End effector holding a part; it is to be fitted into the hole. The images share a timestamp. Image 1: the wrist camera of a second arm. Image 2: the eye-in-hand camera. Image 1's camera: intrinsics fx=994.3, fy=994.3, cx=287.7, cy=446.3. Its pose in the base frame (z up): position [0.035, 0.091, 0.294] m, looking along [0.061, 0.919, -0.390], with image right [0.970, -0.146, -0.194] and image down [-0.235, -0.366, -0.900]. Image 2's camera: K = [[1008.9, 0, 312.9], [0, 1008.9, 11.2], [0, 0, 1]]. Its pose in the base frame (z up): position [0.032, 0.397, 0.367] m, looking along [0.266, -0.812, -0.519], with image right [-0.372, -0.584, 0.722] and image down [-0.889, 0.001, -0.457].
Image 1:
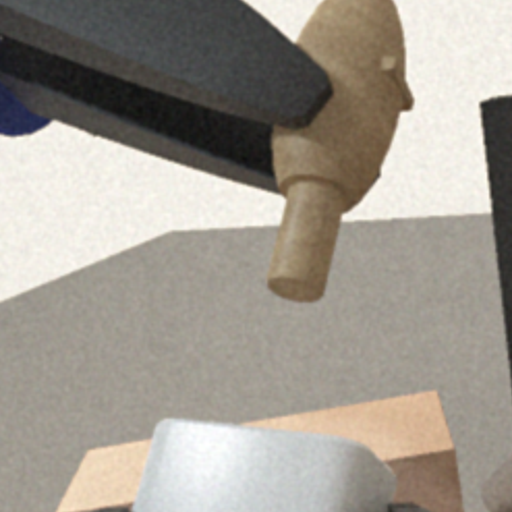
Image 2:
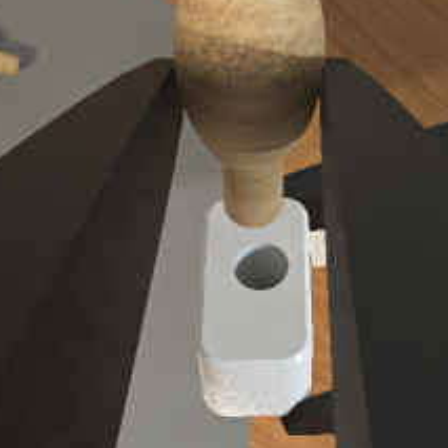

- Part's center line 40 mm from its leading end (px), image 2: [249, 46]
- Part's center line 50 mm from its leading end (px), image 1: [353, 46]
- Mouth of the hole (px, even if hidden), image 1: [284, 446]
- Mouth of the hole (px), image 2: [261, 265]
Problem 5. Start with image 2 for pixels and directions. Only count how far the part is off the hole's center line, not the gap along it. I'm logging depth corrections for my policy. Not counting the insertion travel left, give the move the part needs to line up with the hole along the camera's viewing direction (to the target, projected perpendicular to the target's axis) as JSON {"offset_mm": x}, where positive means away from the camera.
{"offset_mm": 5.9}
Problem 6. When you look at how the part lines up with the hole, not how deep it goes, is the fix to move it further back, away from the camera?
Yes
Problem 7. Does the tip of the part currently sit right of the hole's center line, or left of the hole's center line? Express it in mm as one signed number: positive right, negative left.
-0.9
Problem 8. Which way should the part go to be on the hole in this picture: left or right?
right
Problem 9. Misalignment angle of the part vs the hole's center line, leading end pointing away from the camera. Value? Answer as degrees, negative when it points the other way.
1
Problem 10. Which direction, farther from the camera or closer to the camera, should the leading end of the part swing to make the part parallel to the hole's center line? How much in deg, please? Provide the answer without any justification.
Closer, 1°
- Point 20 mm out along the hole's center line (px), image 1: [312, 334]
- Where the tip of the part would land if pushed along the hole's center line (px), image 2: [257, 292]
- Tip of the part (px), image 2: [253, 204]
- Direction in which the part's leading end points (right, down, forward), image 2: [-0.03, 0.72, 0.69]
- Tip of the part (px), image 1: [294, 290]
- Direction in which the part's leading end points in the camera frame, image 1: [-0.22, 0.94, -0.25]
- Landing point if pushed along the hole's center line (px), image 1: [254, 444]
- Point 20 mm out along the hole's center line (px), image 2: [258, 205]
